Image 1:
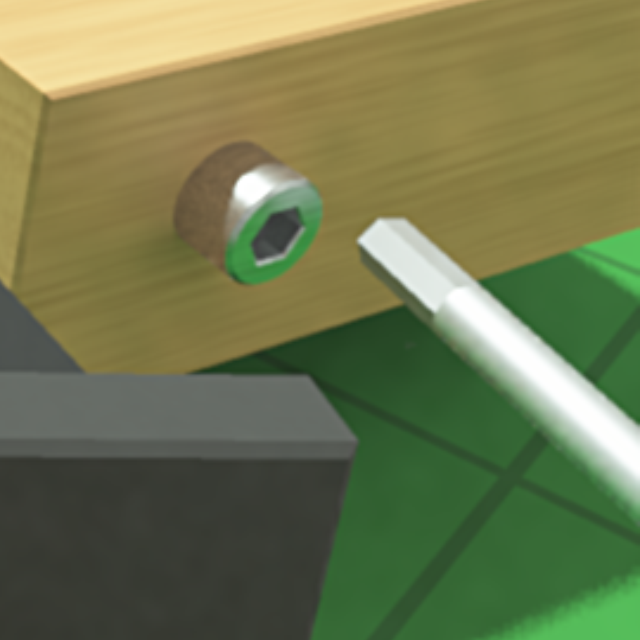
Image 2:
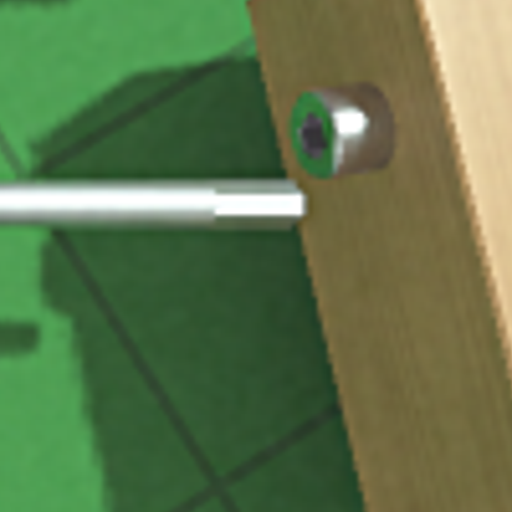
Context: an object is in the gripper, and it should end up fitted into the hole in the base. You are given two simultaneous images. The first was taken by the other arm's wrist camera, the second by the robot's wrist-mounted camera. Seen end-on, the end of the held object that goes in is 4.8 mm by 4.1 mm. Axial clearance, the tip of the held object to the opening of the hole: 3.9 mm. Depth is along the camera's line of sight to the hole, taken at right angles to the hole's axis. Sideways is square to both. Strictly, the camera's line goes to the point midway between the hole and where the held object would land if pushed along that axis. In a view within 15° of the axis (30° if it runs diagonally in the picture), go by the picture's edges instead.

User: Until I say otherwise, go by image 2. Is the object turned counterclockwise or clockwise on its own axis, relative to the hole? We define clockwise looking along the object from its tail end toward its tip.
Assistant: Clockwise

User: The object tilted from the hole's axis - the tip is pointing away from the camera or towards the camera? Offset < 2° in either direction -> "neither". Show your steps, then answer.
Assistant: If it were straight, the object would be seen about 61° from end-on
It's seen about 62° from end-on
Its tail end leans 62 - 61 = 1° away from the camera, so its tip points towards the camera
So: neither

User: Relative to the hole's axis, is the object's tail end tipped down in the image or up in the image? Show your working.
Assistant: Tip at (295, 204)
20 mm back along its center line: (116, 204)
If it were straight, that would be at (121, 235)
The difference has a component of 30.6 px up in the image
At about 9.35 px/mm, that's 30.6 / 9.35 = 3.3 mm
Its tail end leans asin(3.3 / 20) = 9° that way, so its tip points down in the image
So: Up

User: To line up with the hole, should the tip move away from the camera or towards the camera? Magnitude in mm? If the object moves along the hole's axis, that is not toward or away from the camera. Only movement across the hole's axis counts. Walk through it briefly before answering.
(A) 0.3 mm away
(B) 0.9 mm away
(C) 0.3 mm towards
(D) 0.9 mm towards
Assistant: Image 2: tip at (295, 204), hole at (312, 136)
Image 1: tip at (380, 238), hole at (277, 235)
Let g be the gap along the axis, d the offset away from image 2's camera, and s the offset downward in image 2
s ≈ 7.0 mm
In image 2 it looks 2.9 mm out along the axis: 0.87 g + 0.5 d - 0.01 s = 2.9
In image 1 it looks -4.7 mm across the axis (down is positive): 0.83 d - 0.56 s = -4.7
Solving: g = 4.0 mm, d = -0.9 mm
So: B
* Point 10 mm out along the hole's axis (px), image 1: (369, 304)
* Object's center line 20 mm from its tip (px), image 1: (550, 394)
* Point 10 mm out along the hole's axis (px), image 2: (226, 150)
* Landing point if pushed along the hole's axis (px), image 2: (328, 198)
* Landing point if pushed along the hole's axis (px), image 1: (344, 213)

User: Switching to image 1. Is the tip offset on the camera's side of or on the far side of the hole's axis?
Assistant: Far side

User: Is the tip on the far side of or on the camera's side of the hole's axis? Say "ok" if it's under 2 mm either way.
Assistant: Far side
